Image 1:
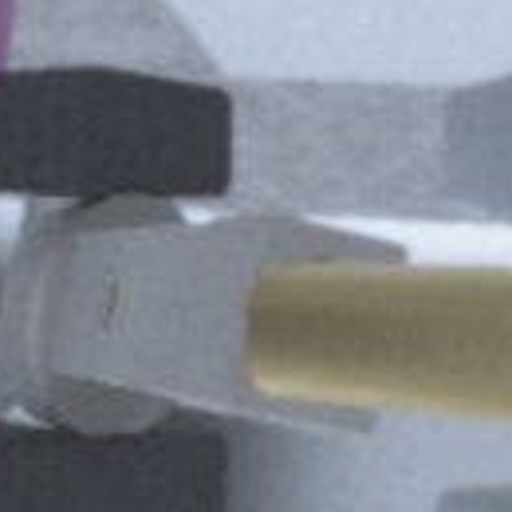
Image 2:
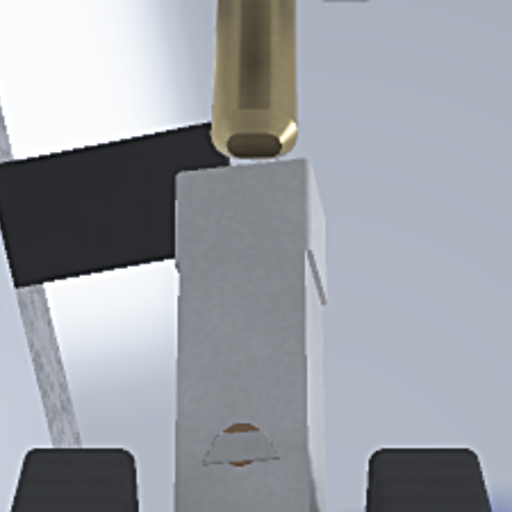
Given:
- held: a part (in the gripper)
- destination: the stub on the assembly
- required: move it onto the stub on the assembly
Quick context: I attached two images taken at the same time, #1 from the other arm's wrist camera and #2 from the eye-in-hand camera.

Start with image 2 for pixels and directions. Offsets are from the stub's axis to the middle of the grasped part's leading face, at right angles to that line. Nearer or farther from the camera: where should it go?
nearer
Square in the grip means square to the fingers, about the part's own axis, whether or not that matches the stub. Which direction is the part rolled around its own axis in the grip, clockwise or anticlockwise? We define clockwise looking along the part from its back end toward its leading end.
Anticlockwise
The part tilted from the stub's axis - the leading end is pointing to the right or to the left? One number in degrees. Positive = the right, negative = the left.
-1
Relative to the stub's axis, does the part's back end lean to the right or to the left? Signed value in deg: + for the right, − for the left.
1
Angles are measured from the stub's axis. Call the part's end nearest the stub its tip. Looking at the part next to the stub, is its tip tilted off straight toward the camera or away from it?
Its tip is tilted off toward the camera.
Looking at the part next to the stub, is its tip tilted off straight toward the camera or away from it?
Its tip is tilted off toward the camera.
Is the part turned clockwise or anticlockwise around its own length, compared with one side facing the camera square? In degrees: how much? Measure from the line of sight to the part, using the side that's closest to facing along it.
Anticlockwise, 11°
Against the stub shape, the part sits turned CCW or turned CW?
CCW
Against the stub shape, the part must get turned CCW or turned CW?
CW
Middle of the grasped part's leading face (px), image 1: (321, 326)
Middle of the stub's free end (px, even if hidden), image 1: (271, 329)
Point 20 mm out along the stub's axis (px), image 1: (116, 318)
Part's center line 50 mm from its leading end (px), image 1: (103, 314)
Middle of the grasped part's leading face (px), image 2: (252, 195)
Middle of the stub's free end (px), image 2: (254, 145)
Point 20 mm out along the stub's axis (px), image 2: (251, 290)
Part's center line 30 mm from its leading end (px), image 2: (253, 458)
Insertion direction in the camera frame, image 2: [0.00, -0.86, 0.51]
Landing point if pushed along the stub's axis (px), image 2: (252, 185)
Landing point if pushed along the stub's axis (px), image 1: (334, 326)
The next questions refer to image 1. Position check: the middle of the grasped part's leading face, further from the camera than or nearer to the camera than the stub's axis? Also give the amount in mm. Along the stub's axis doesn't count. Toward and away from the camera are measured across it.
Further, 5.2 mm
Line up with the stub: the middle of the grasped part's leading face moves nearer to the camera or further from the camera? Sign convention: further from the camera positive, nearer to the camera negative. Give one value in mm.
-5.2
